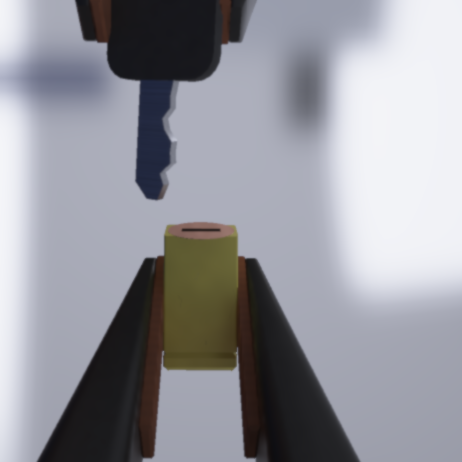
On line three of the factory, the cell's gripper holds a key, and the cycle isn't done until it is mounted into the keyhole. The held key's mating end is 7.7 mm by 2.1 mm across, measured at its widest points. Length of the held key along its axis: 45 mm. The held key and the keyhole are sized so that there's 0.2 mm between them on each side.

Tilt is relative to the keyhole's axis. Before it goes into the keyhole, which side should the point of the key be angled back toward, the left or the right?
It should be angled back toward the right.
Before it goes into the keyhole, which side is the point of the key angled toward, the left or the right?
It's angled toward the left.
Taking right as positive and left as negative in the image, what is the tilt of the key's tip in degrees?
-2.3°
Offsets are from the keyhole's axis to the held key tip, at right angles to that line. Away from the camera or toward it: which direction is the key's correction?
Away from the camera.
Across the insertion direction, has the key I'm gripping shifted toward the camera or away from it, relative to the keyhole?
It has shifted toward the camera.
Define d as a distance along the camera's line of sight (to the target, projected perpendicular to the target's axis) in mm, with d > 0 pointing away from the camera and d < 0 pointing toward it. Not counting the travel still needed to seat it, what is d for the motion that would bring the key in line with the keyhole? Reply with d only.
9.0
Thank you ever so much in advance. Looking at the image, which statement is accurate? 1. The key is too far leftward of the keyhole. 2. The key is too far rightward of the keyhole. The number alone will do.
1
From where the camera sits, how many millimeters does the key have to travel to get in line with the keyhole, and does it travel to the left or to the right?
9.2 mm, to the right
